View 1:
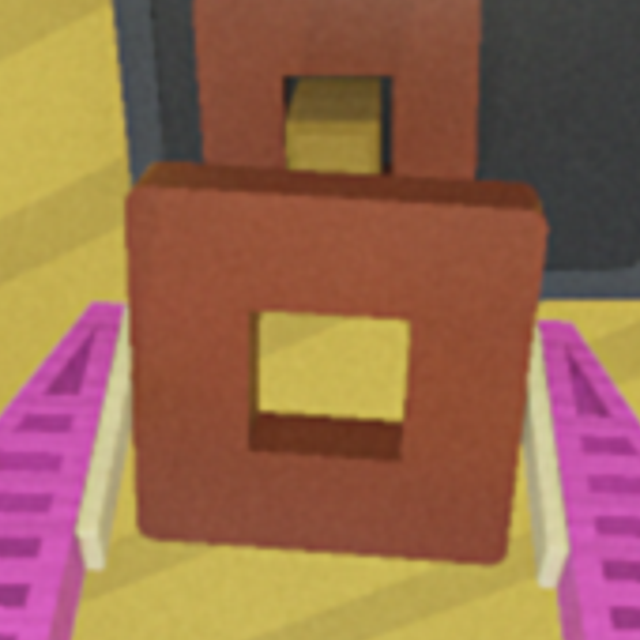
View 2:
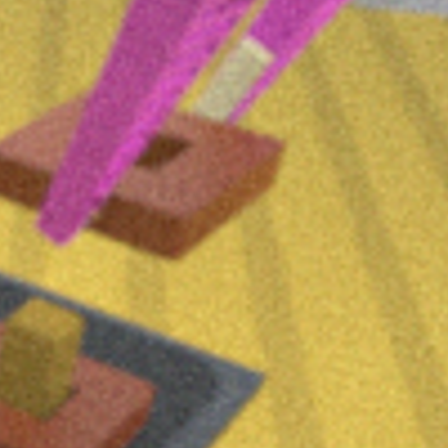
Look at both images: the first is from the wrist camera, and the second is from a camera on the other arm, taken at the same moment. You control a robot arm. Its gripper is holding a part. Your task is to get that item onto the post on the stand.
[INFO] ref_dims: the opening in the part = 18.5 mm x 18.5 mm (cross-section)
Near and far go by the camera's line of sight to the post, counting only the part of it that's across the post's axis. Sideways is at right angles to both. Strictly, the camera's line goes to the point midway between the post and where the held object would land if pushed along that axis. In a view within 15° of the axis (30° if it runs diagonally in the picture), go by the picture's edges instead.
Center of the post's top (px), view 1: [332, 169]
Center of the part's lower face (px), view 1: [333, 350]
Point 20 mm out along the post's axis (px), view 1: [325, 213]
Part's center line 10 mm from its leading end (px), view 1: [326, 386]
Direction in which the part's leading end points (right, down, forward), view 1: [0.07, -0.40, 0.91]
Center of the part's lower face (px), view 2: [127, 188]
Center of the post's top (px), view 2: [46, 314]
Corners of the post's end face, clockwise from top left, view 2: [15, 315], [36, 298], [76, 313], [55, 331]
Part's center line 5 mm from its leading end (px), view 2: [131, 167]
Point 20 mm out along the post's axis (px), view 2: [60, 242]
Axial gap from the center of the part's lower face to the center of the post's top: 37.5 mm
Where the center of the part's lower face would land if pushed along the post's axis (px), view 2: [94, 330]
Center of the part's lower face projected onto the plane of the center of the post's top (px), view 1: [344, 243]

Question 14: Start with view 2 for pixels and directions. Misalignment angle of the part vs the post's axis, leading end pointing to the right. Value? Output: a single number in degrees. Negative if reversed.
2

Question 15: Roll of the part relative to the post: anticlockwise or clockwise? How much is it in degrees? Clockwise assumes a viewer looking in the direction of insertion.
Clockwise, 3°

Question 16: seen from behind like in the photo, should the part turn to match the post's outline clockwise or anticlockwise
anticlockwise

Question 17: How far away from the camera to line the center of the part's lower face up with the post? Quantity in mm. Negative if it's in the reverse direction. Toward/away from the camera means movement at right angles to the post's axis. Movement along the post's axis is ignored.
2.9

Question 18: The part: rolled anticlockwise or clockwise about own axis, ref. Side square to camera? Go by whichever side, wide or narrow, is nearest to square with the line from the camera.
Clockwise

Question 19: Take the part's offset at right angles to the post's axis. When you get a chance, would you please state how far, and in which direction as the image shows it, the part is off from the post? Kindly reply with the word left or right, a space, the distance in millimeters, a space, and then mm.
right 11.7 mm
